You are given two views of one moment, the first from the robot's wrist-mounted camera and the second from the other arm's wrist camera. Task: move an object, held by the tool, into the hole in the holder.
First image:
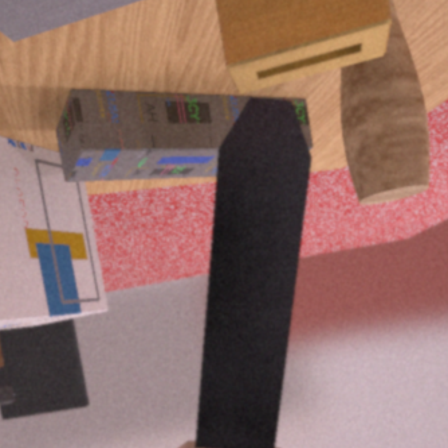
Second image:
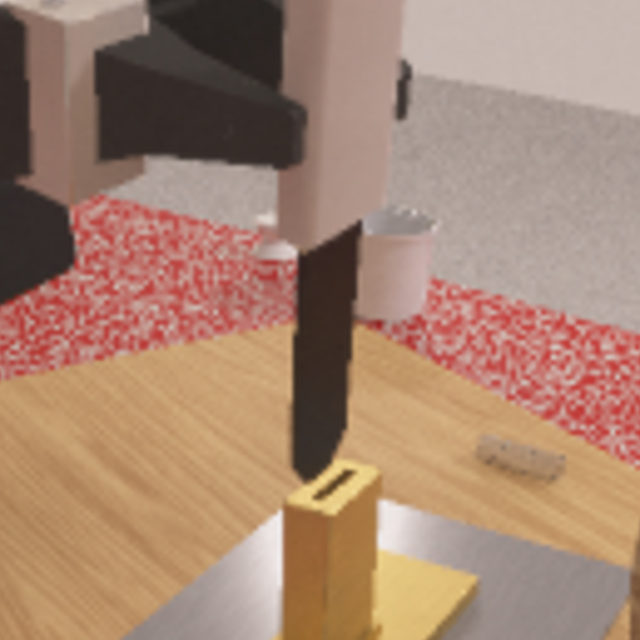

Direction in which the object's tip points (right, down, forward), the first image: [0.09, -0.96, -0.28]
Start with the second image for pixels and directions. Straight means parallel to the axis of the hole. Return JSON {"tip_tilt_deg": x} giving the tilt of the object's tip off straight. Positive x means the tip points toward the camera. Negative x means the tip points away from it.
{"tip_tilt_deg": -19}
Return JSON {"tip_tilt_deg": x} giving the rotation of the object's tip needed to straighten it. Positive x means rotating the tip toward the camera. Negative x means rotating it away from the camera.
{"tip_tilt_deg": 19}
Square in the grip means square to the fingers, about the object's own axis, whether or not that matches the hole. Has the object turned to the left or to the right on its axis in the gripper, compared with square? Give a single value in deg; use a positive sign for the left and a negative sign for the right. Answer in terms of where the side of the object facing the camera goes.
0
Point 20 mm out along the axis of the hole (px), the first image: [327, 192]
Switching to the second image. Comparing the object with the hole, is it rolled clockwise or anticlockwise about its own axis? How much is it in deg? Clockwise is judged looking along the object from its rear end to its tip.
Clockwise, 12°
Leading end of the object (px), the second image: [316, 476]
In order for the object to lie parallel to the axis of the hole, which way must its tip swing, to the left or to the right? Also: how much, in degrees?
0°
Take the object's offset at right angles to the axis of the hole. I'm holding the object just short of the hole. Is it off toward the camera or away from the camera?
It's off toward the camera.
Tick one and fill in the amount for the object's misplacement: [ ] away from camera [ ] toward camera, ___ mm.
Toward camera, 5.4 mm
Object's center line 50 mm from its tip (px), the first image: [239, 397]
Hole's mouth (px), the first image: [308, 62]
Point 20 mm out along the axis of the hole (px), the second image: [339, 394]
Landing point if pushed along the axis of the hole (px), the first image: [266, 71]
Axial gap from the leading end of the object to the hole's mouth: 4.3 mm
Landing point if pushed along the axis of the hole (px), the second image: [316, 495]
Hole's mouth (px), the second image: [334, 484]
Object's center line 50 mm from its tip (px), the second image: [327, 274]
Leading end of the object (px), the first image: [270, 99]
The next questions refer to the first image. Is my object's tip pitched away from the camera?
No.
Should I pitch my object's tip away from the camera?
Yes.
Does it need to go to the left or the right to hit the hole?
right
